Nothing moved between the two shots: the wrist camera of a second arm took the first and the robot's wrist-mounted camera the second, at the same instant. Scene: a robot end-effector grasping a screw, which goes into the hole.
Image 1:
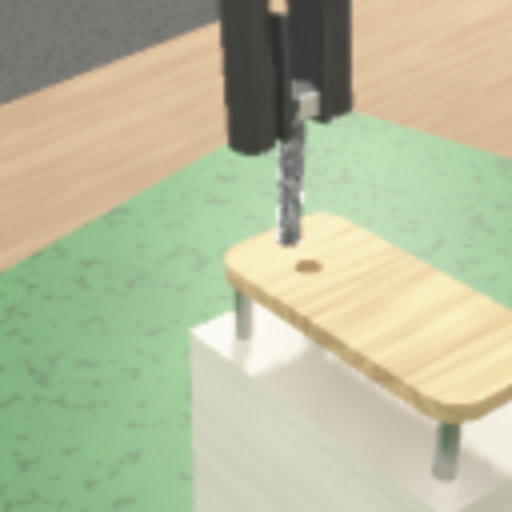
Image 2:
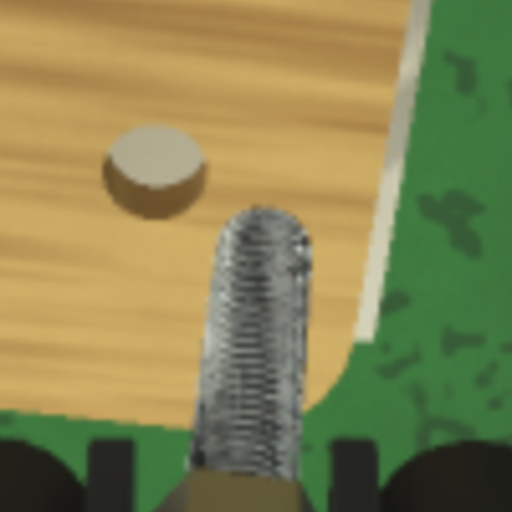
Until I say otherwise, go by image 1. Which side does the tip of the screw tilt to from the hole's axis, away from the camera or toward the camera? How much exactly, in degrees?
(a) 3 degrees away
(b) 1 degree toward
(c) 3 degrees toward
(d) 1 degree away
c
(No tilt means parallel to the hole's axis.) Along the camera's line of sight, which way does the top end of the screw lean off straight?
Away from the camera
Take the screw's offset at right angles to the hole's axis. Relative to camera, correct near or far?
Far
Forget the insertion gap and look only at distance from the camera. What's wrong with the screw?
Too close to the camera.
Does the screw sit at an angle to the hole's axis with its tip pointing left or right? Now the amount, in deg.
Left, 1 degree
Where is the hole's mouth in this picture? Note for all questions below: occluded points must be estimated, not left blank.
x=308, y=267
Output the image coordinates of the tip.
x=288, y=242
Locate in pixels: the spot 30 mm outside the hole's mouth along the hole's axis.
x=312, y=152
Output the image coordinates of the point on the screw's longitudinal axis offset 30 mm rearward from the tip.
x=293, y=119
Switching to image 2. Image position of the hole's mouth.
x=155, y=173
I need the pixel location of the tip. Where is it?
x=264, y=248
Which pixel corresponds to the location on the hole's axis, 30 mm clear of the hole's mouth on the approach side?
x=138, y=414
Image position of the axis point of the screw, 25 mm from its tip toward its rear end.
x=242, y=476
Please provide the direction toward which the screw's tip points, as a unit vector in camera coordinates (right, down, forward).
[0.07, -0.58, 0.81]
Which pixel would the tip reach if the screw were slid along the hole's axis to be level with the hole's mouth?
x=263, y=178
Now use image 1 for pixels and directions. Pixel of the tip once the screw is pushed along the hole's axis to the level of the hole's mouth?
x=287, y=278
